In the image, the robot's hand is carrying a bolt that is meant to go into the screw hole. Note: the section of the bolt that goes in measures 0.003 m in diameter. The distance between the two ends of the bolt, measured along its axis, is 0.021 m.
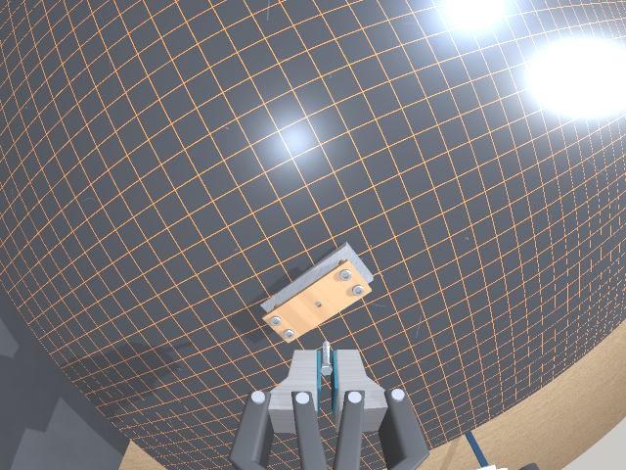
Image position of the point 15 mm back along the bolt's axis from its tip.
[326, 362]
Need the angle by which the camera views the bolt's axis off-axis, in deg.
32.3 degrees
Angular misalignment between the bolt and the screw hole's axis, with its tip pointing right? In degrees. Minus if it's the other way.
+1.7
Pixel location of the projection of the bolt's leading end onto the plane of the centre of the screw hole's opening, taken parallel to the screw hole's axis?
[324, 306]
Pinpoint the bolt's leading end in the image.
[326, 343]
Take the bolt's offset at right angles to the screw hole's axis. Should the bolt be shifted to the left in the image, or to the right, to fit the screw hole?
It should be shifted to the left.
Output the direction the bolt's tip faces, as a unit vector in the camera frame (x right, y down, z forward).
[0.04, -0.24, 0.97]
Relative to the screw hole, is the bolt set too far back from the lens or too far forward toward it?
Too far back from the lens, 1.2 mm.
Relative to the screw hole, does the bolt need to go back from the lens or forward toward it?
Forward toward the lens, 1.2 mm.
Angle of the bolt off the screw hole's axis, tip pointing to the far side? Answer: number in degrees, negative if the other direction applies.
+7.6
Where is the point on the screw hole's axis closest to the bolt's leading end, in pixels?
[318, 342]
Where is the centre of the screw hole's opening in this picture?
[317, 304]
